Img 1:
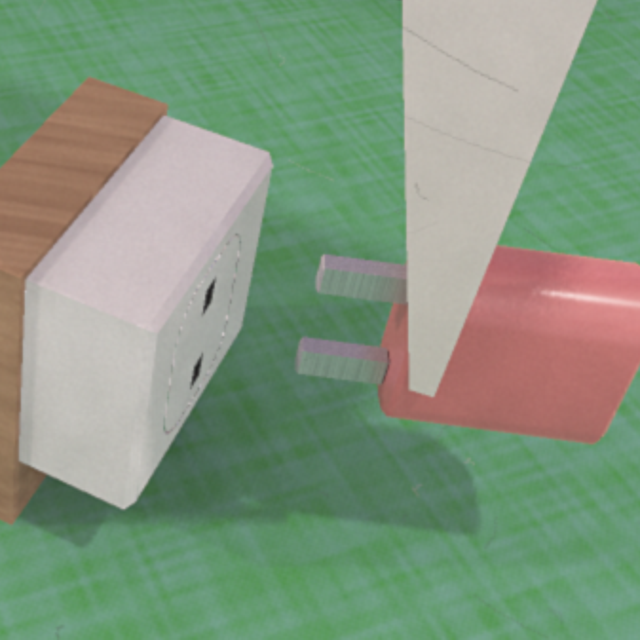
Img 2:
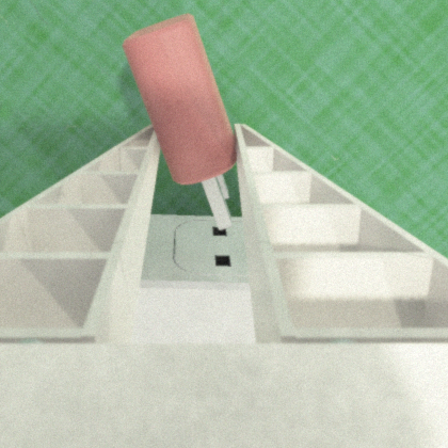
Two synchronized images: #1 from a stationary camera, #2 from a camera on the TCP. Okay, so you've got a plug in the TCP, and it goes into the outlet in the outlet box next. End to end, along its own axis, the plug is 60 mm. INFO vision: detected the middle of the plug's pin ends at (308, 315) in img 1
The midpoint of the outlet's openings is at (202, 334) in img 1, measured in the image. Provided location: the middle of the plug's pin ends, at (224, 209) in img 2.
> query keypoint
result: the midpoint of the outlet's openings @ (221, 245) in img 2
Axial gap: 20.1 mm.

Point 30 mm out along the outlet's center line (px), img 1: (340, 391)
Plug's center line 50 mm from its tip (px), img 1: (565, 349)
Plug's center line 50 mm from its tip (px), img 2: (170, 58)
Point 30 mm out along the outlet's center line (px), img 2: (225, 164)
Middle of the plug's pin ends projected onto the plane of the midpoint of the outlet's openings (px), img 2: (221, 267)
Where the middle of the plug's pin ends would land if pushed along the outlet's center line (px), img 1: (213, 278)

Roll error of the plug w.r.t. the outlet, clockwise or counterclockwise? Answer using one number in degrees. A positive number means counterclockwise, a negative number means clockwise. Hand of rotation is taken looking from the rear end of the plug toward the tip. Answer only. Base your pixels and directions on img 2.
-1.2

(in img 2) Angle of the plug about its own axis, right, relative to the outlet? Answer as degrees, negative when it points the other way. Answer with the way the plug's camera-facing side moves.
-1.2

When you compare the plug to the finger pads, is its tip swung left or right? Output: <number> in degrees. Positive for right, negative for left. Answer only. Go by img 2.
+18.9

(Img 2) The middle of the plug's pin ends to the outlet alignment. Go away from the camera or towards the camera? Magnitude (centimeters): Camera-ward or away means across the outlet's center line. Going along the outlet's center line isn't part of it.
Away, 1.54 cm

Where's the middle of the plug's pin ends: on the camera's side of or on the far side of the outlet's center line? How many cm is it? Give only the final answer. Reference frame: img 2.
Camera's side, 1.54 cm

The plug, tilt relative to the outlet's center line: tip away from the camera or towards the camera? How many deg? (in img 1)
Towards, 16.2°

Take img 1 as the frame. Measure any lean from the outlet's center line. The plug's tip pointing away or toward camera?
toward
